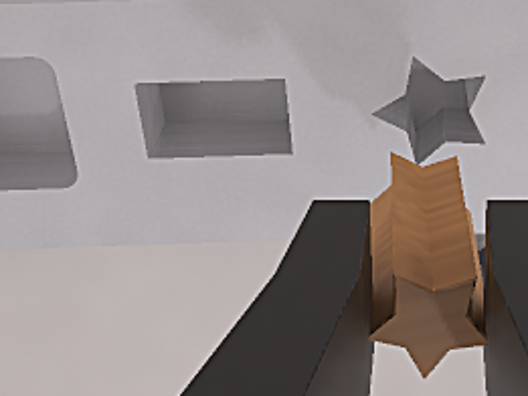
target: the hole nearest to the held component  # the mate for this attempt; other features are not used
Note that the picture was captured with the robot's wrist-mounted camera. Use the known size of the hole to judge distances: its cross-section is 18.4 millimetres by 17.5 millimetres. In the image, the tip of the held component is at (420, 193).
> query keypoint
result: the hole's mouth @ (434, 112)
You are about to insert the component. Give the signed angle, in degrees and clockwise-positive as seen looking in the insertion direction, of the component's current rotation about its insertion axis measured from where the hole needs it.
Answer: -12°
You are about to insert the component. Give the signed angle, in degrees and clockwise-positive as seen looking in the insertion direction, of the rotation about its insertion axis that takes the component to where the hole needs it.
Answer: +12°
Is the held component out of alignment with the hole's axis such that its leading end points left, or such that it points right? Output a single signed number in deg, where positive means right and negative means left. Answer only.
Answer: -1
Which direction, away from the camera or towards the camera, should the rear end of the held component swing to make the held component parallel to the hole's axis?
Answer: away
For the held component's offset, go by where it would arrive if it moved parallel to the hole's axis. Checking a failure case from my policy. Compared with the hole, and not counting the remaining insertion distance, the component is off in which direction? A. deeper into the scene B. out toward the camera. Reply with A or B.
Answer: A
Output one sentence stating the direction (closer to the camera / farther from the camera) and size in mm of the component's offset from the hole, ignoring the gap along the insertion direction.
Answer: The component is 5 mm farther from the camera.
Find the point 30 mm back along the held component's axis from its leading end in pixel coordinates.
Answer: (429, 313)
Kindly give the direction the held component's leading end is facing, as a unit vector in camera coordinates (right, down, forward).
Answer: [-0.05, -0.45, 0.89]
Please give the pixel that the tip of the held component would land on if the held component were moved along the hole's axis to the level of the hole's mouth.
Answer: (417, 141)
